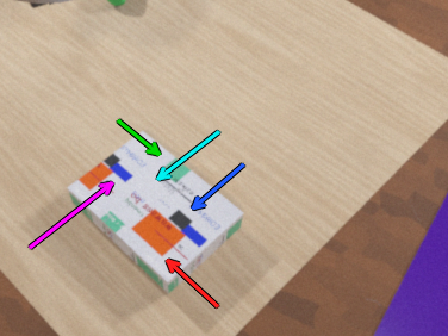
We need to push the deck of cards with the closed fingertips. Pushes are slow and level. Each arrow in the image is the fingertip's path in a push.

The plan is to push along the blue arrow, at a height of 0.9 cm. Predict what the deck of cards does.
It slides, and turns clockwise by about 25° (seen from above).
